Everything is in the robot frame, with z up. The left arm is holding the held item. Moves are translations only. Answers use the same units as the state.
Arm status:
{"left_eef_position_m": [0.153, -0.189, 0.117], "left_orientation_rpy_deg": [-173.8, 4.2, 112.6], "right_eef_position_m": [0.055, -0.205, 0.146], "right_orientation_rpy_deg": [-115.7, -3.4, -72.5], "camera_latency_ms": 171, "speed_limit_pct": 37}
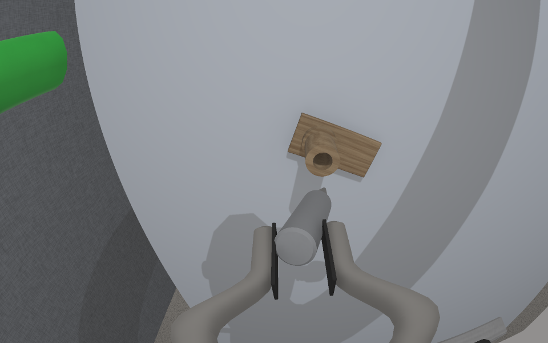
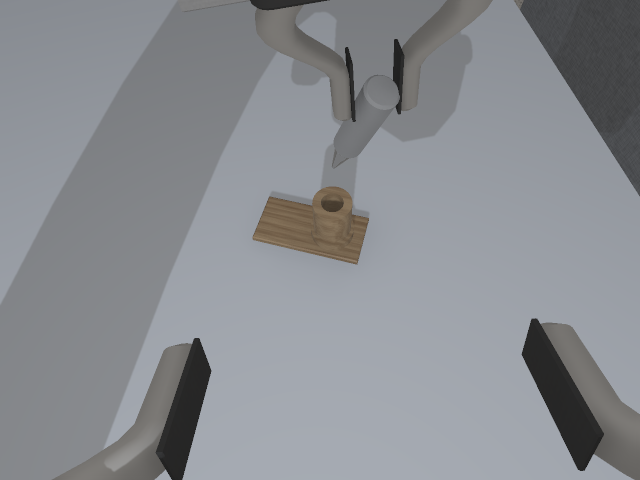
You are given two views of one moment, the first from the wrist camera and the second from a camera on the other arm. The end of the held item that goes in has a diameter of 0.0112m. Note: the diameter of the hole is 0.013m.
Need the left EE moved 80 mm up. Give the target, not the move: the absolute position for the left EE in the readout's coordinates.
[0.153, -0.189, 0.197]

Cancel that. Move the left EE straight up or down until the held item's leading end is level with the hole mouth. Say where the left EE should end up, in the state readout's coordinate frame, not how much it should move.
[0.153, -0.189, 0.090]
